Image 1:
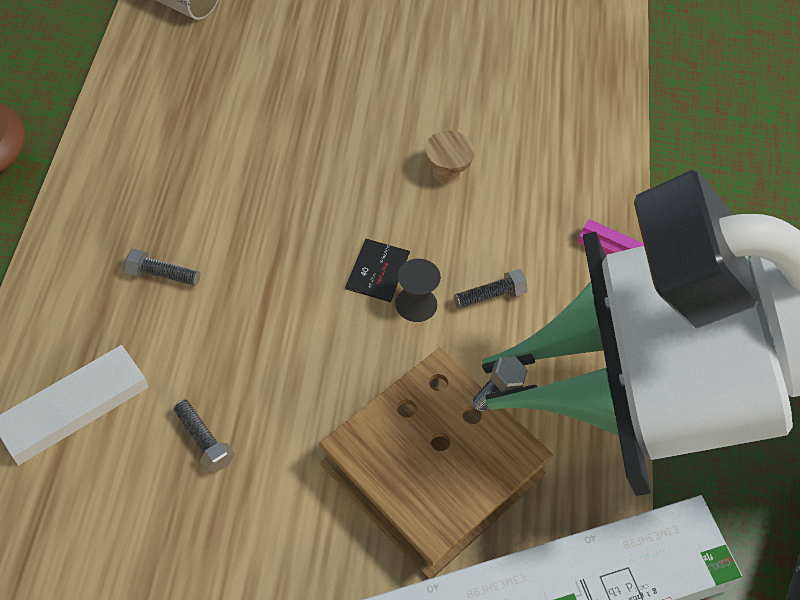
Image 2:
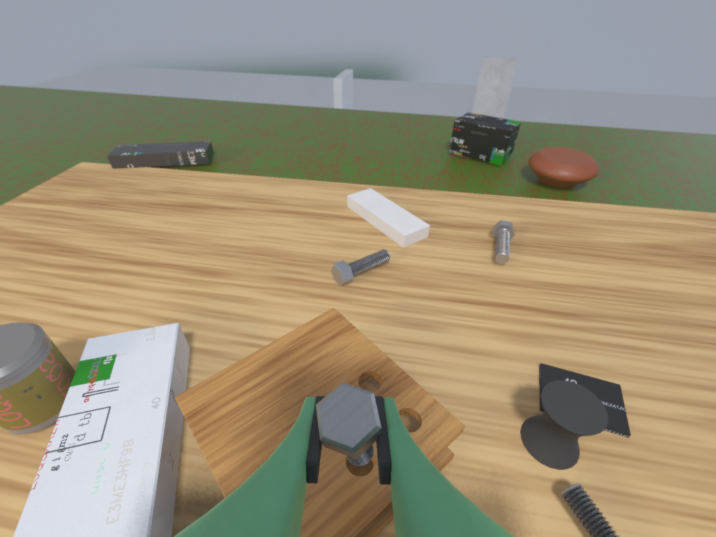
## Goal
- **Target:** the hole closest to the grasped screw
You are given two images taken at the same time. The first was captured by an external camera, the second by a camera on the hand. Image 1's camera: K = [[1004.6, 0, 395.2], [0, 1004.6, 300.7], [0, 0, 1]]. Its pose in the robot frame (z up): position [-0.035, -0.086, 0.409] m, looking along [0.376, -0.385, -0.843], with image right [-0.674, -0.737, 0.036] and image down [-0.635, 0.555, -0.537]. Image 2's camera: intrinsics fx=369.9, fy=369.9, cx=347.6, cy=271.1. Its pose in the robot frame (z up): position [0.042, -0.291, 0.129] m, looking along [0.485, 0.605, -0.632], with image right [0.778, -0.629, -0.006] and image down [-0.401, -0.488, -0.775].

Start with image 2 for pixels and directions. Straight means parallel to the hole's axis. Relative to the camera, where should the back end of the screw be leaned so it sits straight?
Away from the camera

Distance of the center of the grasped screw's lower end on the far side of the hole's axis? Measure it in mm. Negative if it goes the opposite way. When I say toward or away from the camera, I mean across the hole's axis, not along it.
-2

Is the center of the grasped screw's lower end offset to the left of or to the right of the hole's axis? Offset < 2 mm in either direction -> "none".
none

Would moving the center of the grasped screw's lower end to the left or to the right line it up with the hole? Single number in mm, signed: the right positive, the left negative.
0

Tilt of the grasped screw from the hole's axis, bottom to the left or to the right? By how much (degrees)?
4° right

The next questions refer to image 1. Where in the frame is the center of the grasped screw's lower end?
(480, 403)

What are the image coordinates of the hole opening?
(472, 414)

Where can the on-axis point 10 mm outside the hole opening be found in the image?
(474, 404)

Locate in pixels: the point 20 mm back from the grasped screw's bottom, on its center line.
(497, 385)

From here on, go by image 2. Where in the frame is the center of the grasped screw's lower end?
(359, 451)

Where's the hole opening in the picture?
(359, 461)

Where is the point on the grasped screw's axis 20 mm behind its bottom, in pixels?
(353, 433)

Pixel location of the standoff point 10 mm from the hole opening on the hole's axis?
(360, 445)

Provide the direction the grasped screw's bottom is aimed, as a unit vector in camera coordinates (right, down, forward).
[0.10, 0.59, 0.80]

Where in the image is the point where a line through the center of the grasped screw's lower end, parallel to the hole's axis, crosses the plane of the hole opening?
(359, 469)

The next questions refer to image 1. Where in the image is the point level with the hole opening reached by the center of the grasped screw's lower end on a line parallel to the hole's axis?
(477, 415)
